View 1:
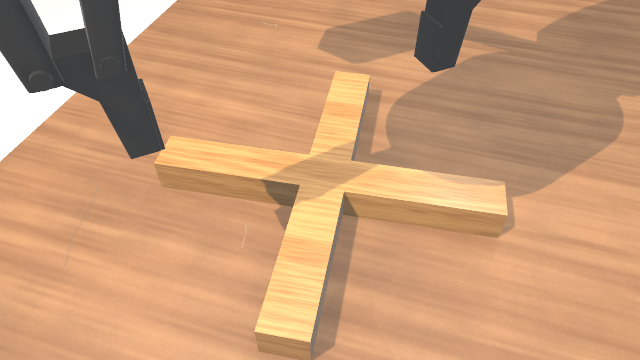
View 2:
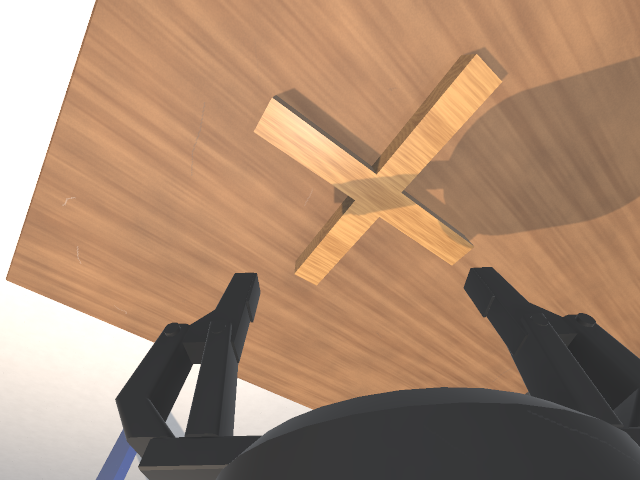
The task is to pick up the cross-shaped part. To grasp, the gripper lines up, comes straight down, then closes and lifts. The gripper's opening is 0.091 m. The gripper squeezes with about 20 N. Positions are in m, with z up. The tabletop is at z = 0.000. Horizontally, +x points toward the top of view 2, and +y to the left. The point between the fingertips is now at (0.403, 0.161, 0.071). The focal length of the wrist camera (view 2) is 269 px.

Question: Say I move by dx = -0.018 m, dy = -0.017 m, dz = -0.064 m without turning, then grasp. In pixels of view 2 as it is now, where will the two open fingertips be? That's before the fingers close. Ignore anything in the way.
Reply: (303, 239) and (438, 235)

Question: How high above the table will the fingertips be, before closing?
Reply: 0.007 m

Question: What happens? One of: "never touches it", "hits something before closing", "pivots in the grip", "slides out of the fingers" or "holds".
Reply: hits something before closing

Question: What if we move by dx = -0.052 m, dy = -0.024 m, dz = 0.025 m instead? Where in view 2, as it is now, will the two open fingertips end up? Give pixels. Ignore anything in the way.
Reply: (315, 403) and (510, 398)

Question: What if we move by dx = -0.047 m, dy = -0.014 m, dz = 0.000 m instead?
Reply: (295, 349) and (466, 345)
